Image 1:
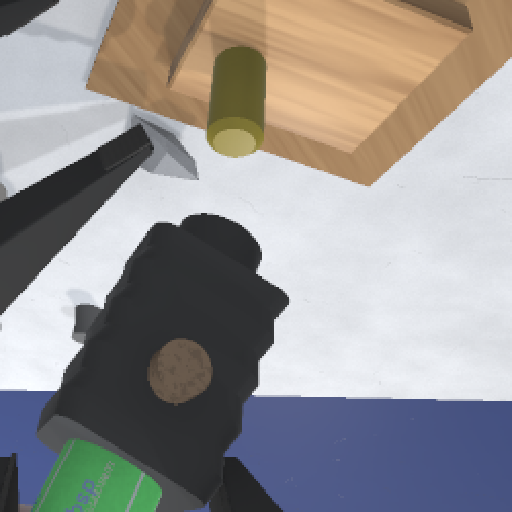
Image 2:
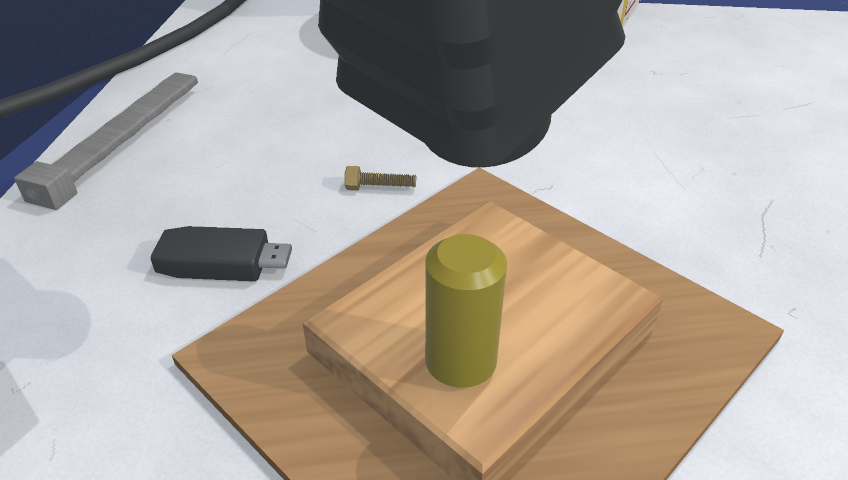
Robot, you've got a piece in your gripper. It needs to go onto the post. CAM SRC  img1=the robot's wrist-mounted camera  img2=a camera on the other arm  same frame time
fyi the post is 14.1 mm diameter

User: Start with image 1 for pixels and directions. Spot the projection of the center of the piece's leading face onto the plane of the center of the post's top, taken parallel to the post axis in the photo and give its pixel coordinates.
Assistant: (228, 148)

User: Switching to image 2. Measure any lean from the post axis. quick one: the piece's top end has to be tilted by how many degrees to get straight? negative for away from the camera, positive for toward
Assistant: -15.6°

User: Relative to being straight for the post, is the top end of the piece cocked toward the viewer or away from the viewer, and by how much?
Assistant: Toward the viewer, 15.6°

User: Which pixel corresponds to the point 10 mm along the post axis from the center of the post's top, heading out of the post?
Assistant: (469, 206)

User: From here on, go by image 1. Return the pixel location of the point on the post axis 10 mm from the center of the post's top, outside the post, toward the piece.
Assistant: (231, 175)

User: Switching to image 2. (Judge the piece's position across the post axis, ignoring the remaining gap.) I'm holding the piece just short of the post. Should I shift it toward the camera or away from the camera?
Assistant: I should shift it away from the camera.

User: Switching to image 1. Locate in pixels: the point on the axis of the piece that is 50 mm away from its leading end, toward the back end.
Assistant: (118, 456)

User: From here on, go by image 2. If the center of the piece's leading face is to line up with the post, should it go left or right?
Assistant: Left

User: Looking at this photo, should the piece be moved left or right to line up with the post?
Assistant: It should be moved left.

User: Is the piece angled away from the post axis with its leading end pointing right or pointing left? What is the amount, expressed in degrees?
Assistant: Right, 6.7°

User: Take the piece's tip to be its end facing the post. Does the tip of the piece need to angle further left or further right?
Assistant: Further left

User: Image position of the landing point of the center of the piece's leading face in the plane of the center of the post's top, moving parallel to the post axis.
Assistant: (475, 260)

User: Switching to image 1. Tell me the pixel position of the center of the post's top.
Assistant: (234, 143)

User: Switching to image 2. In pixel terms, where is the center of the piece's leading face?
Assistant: (484, 117)

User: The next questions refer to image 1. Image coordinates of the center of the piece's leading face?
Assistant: (220, 242)

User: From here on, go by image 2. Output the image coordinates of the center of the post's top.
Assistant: (466, 252)

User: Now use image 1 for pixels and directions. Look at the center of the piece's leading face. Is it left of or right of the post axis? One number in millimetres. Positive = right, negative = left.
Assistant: -1.4

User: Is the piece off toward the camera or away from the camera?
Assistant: away from the camera

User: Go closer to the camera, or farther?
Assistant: Closer.
